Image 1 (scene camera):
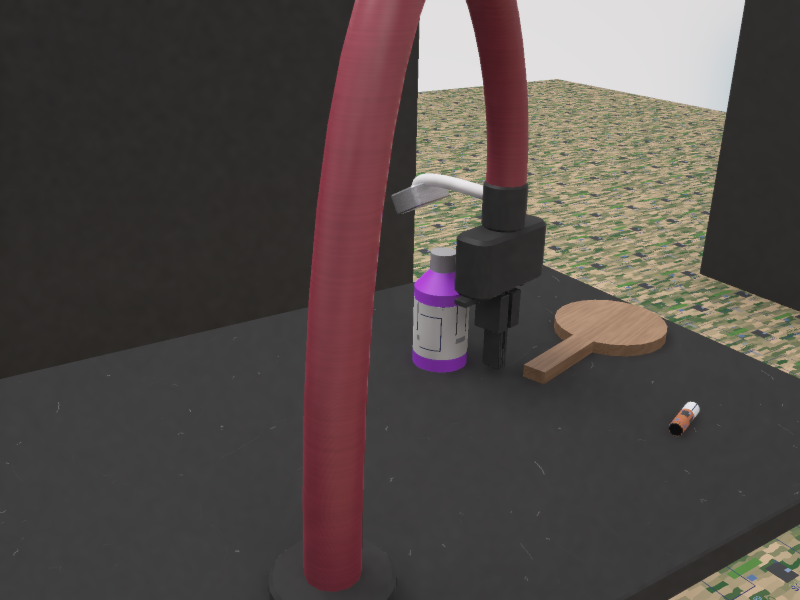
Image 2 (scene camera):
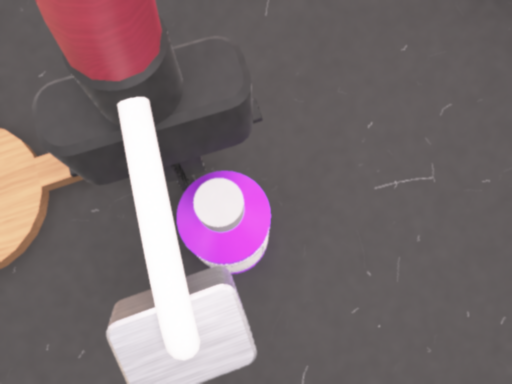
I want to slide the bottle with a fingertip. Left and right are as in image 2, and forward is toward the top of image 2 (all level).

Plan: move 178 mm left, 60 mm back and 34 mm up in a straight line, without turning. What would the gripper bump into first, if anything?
Nothing
